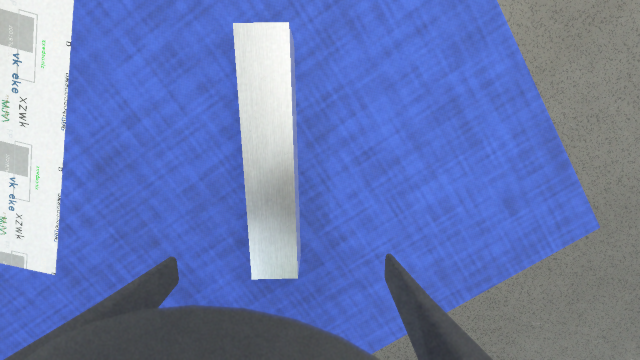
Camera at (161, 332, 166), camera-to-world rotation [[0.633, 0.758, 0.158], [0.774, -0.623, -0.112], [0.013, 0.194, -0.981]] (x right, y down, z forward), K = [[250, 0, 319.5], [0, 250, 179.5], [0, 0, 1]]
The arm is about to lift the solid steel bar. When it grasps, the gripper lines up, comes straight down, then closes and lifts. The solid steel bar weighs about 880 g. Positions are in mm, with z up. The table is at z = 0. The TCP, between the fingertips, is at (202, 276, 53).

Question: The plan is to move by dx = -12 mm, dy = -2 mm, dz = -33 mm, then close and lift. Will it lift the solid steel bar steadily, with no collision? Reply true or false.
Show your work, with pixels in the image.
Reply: Open fingertips: (190, 229) and (356, 227)
Their height above the table: 20 mm
Way in: clear.
The fingers overlap it by 9 mm from their tips.
Width at the pads: 27 mm
Once gripped, the pads press on it head-on.
Weight: about 880 g
Center of mass: (273, 160), 42 mm horizontally from the middle of where it's gripped
That's more twist than the pads can resist.
Answer: false

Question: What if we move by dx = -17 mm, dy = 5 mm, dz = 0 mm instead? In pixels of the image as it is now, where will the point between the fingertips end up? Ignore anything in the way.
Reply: (266, 235)

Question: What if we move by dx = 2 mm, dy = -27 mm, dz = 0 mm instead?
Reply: (243, 302)

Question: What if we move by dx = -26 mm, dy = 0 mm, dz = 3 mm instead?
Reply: (243, 232)
